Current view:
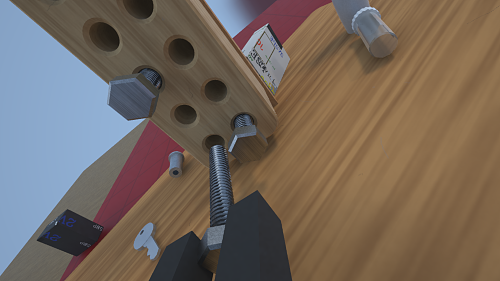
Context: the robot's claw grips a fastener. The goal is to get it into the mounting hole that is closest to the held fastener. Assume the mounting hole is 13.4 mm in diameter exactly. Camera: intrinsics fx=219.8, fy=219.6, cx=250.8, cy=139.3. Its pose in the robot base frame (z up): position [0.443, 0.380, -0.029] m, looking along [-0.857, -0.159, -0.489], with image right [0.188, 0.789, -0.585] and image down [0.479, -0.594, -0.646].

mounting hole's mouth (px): x=215, y=144
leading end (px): x=218, y=151
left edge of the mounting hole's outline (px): x=204, y=144
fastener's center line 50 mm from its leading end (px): x=222, y=211
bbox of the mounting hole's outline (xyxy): [204, 136, 225, 152]
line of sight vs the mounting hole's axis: 33°
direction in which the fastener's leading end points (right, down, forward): [-0.17, -0.51, 0.85]
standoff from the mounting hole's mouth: 4 mm
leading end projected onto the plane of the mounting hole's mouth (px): x=218, y=148

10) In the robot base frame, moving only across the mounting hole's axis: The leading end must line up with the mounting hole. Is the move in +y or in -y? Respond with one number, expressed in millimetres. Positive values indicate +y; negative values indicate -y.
0

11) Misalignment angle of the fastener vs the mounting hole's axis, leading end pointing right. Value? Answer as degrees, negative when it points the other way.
-3

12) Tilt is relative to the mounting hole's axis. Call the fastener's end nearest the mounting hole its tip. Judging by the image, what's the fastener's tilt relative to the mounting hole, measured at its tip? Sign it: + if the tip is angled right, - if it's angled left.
-3°

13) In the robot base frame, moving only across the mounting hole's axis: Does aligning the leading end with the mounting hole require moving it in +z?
yes

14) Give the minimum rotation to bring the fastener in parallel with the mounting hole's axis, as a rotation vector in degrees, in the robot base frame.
[0, -1, -3]

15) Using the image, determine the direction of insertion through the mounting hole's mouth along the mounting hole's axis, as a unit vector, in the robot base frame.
[-1.00, 0.09, 0.00]

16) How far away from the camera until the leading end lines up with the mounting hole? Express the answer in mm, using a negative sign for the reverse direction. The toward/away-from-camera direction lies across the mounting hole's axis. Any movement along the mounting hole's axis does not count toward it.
-3

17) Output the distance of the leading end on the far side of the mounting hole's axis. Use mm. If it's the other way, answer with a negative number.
3

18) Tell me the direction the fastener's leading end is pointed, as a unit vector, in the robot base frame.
[-1.00, 0.03, 0.01]
